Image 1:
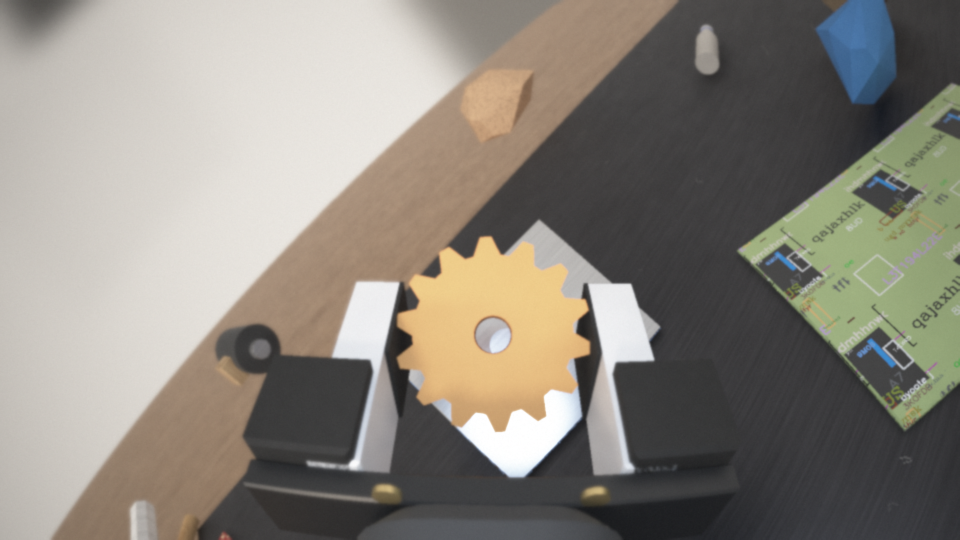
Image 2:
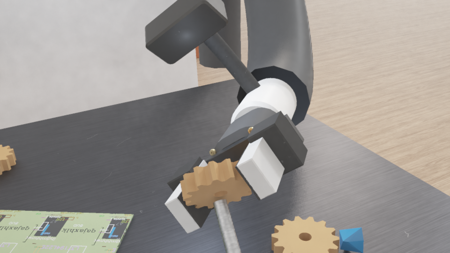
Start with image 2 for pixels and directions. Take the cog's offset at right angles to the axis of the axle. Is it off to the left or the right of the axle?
right
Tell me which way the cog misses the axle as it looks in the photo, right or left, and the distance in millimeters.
Right, 1.7 millimeters
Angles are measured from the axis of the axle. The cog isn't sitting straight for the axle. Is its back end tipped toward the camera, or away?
Away
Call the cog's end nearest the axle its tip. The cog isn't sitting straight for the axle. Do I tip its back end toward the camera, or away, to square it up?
Toward
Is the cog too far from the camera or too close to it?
Too close to the camera, by 3.3 mm.
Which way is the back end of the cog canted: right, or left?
It's canted right.
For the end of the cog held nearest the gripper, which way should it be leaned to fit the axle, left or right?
left
